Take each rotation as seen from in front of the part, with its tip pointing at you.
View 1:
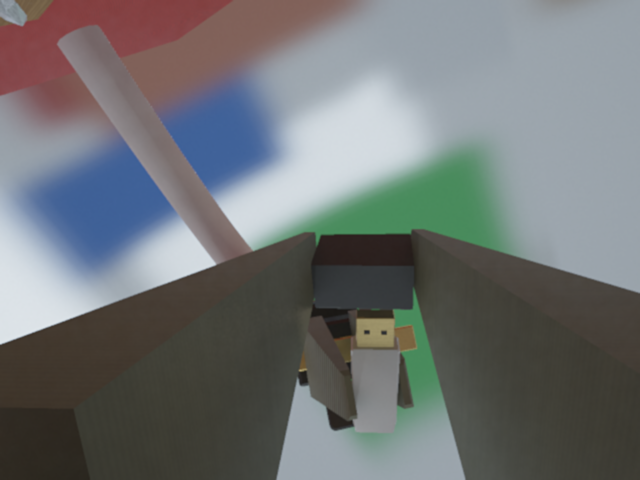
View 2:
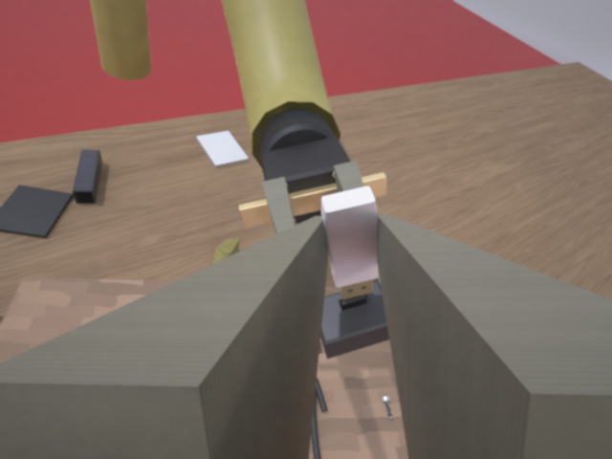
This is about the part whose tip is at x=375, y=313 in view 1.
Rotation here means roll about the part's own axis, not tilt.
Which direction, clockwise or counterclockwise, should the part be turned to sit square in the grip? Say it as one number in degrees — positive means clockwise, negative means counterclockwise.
-13
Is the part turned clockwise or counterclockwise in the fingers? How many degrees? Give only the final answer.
Clockwise, 13°
